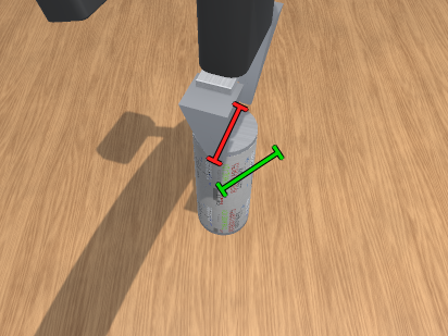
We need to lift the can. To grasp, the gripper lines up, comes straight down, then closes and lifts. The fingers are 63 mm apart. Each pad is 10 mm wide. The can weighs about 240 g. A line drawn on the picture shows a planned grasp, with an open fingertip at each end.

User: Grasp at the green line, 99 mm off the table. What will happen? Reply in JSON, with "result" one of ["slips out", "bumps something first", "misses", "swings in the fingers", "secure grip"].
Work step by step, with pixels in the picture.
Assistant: Open fingertips: (221, 189) and (278, 152)
Way in: clear.
The fingers overlap it by 35 mm from their tips.
They meet a corner or a slope.
That's too steep for friction to hold.
Answer: {"result": "slips out"}
